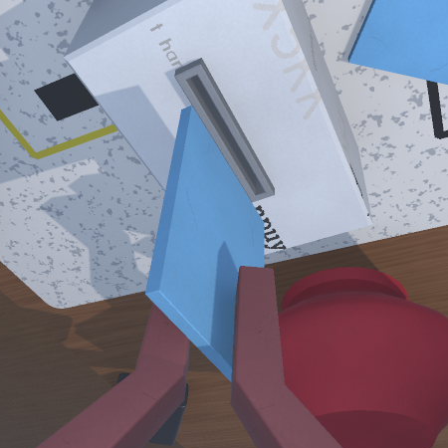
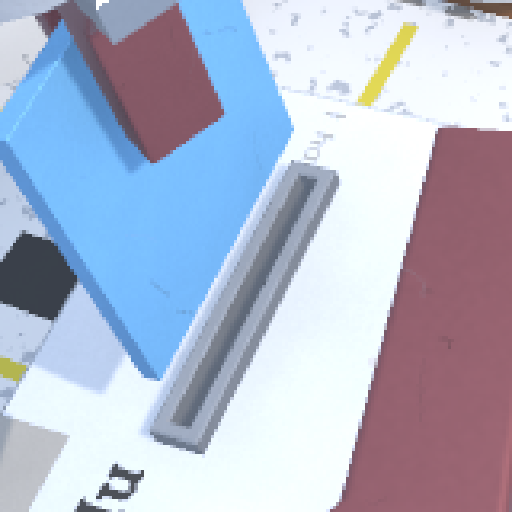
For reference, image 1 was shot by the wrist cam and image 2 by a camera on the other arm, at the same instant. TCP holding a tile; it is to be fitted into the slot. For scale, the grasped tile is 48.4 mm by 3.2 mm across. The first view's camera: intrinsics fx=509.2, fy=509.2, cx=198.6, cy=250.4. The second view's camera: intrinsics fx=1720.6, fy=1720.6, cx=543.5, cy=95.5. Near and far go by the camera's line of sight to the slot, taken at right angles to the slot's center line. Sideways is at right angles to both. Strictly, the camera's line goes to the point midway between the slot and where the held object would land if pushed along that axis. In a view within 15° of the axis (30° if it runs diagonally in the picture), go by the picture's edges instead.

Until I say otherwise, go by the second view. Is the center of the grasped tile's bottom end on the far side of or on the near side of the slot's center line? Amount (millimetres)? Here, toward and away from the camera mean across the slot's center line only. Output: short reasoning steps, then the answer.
The second view: leading end at (222, 247), slot at (246, 293)
The first view: leading end at (226, 171), slot at (229, 142)
Let g be the gap along the axis, d the offset away from the second view's camera, and s the offset to the right in the second view
s ≈ -0.1 mm
In the second view it looks 8.2 mm out along the axis: 0.58 g + 0.82 d = 8.2
In the first view it looks 8.5 mm out along the axis: 0.59 g - 0.16 d - 0.79 s = 8.5
Solving: g = 14.3 mm, d = -0.1 mm
So: 0.1 mm to the near side

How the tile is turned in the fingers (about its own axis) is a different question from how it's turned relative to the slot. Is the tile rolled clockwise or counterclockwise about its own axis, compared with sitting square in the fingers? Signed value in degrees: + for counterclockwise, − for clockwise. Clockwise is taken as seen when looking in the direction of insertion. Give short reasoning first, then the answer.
Across its leading end, its midline runs from (151, 379) to (286, 128)
Square in the fingers, that would run from (93, 341) to (344, 159)
So it's rolled about 30° counterclockwise
So: 30

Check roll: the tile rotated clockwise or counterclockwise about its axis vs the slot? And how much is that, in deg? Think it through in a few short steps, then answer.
Across its leading end, its midline runs from (151, 379) to (286, 128)
Matched to the slot, that would run from (151, 379) to (286, 128)
So it's rolled about 0°
So: 0°
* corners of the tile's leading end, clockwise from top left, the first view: (181, 109), (191, 104), (264, 222), (255, 225)
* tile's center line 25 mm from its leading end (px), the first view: (221, 231)
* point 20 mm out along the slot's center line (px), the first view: (225, 183)
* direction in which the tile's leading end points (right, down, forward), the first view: [0.09, -0.75, 0.66]
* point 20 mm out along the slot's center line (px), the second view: (212, 227)
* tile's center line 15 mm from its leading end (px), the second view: (195, 195)
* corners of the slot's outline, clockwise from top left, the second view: (298, 173), (317, 177), (189, 426), (169, 420)
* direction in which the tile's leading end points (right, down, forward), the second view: [0.13, 0.60, 0.79]
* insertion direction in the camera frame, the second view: [0.13, 0.60, 0.79]
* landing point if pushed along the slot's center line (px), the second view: (246, 294)
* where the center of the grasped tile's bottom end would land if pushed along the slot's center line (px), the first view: (229, 142)

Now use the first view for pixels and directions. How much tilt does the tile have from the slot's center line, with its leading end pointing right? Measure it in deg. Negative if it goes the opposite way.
0
